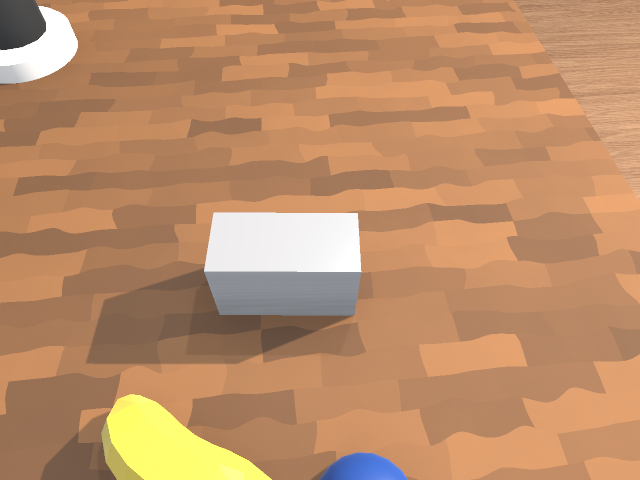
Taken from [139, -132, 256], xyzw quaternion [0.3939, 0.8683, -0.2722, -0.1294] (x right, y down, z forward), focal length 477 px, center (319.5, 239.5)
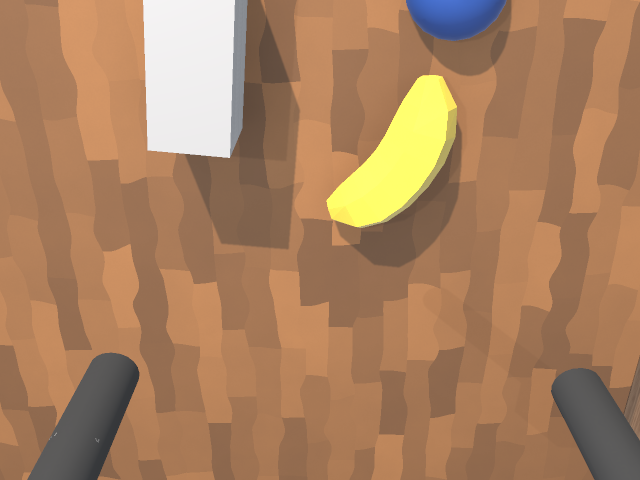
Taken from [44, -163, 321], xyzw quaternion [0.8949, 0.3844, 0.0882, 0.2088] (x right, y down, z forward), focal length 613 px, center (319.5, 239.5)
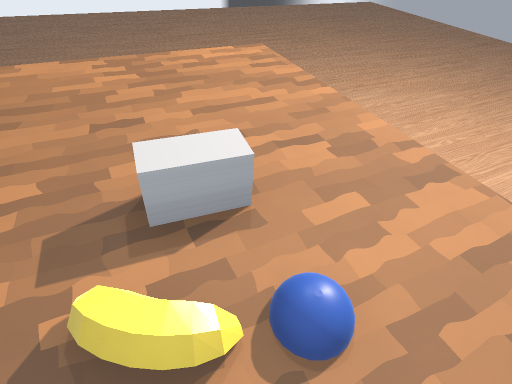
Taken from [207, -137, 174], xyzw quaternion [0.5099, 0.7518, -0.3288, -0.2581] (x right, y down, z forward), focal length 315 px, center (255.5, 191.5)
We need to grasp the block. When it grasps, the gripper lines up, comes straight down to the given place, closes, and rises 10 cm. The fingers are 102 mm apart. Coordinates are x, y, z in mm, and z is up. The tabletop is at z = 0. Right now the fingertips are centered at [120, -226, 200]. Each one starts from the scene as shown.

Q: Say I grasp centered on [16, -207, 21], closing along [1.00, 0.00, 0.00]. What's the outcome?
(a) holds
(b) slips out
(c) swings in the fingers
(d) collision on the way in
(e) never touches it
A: b

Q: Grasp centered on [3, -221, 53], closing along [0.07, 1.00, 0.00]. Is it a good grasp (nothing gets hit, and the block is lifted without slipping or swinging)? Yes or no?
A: No

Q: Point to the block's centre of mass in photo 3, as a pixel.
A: [195, 175]

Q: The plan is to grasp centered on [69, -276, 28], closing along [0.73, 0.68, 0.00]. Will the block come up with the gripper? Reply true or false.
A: false

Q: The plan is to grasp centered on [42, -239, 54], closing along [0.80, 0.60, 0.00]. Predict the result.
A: The fingers miss it, and close on air.

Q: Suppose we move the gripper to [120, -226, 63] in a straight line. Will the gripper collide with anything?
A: No
